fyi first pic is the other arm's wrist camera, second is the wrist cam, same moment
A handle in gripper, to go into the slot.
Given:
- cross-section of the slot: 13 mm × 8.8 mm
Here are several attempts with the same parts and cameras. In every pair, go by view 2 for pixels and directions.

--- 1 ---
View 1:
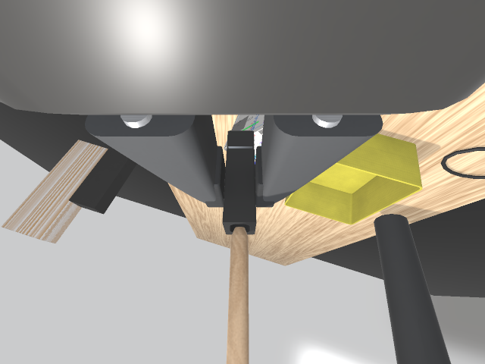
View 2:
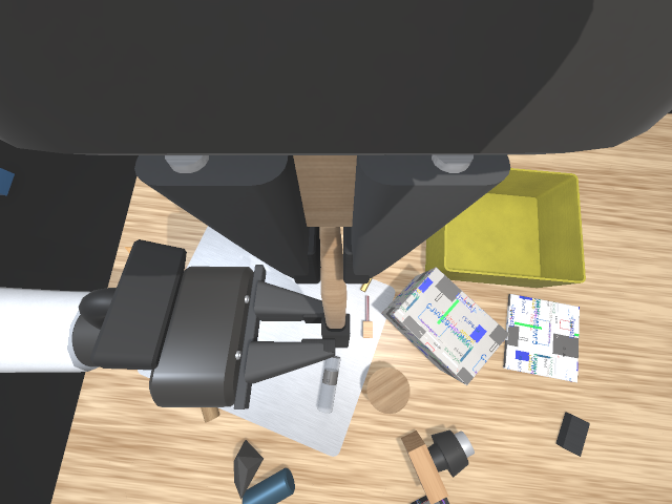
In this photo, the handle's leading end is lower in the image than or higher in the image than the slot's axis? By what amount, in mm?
0.0 mm

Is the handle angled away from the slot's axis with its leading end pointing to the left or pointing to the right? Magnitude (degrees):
0°

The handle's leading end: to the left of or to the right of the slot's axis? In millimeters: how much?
0.0 mm

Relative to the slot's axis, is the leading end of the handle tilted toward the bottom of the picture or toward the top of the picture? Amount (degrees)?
0°

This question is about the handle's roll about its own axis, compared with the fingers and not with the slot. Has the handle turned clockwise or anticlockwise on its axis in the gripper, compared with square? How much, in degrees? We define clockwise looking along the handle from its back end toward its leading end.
0°

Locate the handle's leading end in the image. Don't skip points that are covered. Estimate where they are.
(335, 324)

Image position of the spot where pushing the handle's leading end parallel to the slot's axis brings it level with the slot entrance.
(335, 324)

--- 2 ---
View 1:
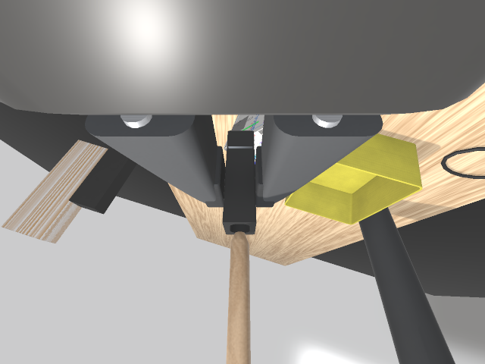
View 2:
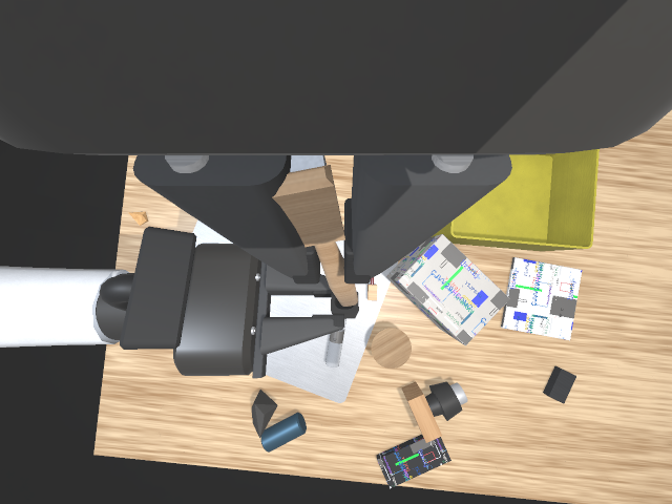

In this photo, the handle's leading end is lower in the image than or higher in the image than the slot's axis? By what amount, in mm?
higher, 0.2 mm

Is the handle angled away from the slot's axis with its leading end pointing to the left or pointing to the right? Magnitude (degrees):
right, 5°

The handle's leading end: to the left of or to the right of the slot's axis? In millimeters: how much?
right, 2.8 mm

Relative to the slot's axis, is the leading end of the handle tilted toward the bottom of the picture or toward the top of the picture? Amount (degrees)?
0°

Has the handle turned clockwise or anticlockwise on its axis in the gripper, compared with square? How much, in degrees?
anticlockwise, 9°

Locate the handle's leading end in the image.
(349, 301)

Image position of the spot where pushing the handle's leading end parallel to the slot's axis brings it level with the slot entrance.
(349, 301)
